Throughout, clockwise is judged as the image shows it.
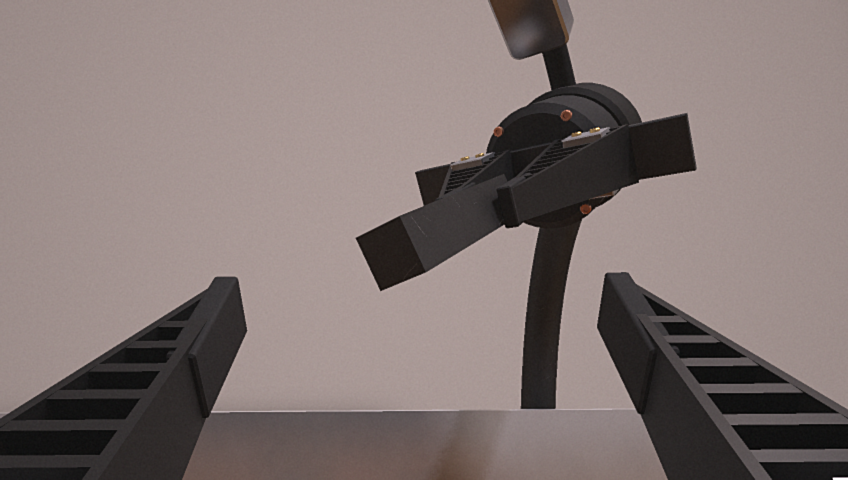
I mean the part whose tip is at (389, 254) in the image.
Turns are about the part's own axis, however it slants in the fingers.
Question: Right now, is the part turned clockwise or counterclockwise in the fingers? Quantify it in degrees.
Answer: counterclockwise, 14 deg

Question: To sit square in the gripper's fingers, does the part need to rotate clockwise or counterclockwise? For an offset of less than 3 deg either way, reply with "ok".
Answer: clockwise
